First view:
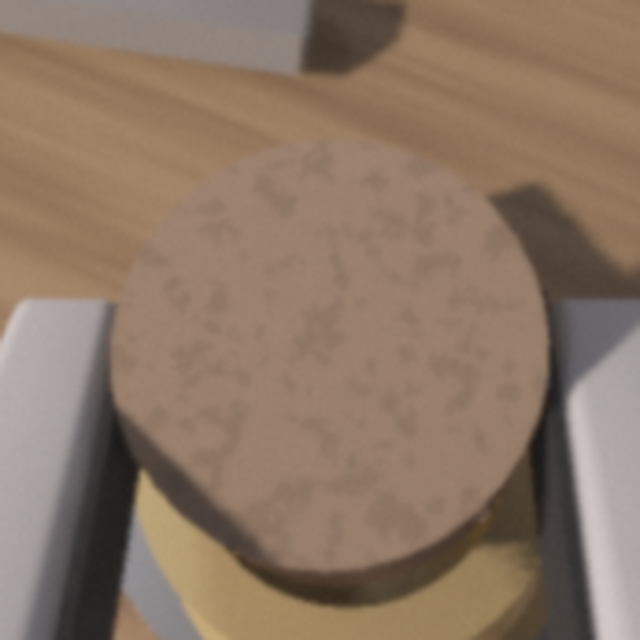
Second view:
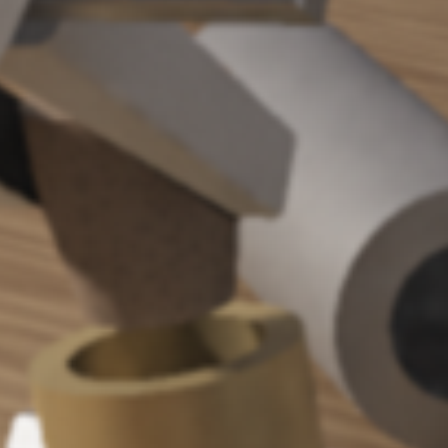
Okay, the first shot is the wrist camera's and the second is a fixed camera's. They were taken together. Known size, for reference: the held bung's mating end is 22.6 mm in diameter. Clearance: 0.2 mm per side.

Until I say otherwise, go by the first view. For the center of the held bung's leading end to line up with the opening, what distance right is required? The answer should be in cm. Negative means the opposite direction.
-0.06
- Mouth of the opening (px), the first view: (350, 439)
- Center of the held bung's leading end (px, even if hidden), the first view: (353, 435)
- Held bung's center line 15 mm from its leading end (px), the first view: (339, 385)
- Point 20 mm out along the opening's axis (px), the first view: (329, 375)
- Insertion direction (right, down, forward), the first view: [0.05, 0.41, 0.91]
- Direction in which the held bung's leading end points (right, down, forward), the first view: [0.04, 0.41, 0.91]
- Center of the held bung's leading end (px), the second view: (160, 304)
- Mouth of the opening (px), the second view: (166, 347)
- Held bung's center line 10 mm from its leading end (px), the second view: (146, 219)
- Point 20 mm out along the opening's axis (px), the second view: (137, 177)
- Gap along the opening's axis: 0.54 cm
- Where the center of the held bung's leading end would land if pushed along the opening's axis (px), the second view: (167, 350)
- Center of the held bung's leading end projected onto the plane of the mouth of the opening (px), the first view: (357, 450)
